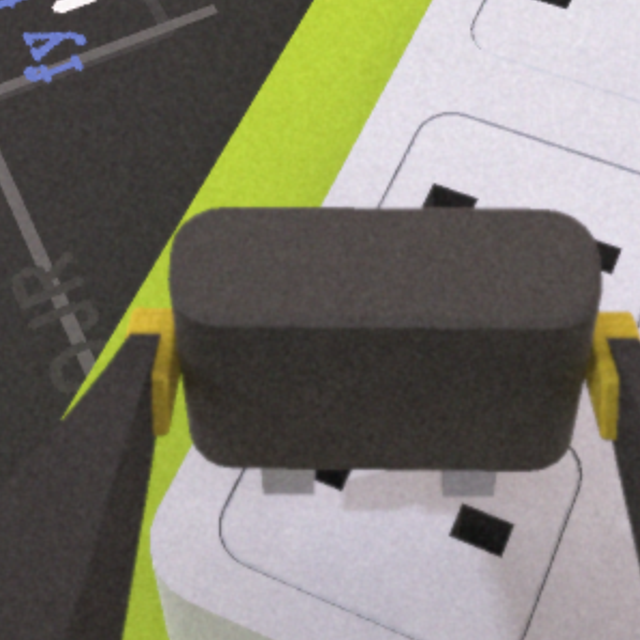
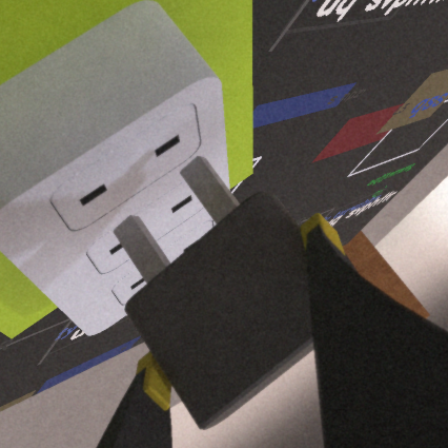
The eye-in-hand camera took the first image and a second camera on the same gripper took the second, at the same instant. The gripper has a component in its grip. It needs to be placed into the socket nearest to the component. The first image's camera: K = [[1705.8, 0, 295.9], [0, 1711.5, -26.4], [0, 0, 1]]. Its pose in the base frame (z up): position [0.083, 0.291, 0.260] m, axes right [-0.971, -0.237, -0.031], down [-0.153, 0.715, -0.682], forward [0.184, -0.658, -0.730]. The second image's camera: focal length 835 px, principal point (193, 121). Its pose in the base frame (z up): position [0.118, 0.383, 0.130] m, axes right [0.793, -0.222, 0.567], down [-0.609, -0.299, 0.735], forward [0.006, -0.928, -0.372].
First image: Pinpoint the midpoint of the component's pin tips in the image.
(377, 482)
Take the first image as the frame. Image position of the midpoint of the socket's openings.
(401, 497)
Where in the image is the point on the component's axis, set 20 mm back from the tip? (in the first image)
(380, 403)
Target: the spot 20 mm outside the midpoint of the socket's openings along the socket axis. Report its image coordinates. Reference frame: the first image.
(404, 421)
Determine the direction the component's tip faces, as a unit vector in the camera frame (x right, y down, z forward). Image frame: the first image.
[0.02, 0.67, 0.74]
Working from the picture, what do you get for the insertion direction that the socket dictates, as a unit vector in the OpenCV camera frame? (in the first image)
[0.03, 0.68, 0.73]
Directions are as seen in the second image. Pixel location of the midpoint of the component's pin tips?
(157, 193)
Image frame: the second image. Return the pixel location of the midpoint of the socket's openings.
(130, 170)
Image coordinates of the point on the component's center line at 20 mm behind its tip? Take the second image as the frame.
(204, 260)
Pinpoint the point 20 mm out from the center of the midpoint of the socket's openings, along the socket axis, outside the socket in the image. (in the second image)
(176, 233)
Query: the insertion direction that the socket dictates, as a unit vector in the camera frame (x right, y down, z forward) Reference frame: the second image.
[-0.57, -0.73, 0.37]
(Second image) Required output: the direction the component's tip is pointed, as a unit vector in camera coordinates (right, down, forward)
[-0.55, -0.74, 0.38]
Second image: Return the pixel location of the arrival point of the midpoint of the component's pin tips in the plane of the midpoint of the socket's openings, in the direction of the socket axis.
(134, 160)
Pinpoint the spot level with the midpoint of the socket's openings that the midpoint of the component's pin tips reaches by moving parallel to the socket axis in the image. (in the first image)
(377, 520)
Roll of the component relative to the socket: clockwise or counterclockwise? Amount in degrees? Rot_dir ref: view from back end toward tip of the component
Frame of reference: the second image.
23° counterclockwise
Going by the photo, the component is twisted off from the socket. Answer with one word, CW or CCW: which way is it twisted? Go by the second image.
CCW
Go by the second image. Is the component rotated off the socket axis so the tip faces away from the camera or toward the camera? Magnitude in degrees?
1° away
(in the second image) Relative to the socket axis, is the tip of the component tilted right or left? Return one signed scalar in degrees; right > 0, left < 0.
1
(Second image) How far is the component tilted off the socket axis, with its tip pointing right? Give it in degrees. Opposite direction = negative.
1
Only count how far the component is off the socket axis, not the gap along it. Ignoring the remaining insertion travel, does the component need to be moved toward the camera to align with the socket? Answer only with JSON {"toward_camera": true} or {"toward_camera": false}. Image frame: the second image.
{"toward_camera": false}
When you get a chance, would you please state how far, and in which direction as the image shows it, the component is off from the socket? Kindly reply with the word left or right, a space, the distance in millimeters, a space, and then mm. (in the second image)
right 2.1 mm
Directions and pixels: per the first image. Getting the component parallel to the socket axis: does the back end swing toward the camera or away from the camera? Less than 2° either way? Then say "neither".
neither
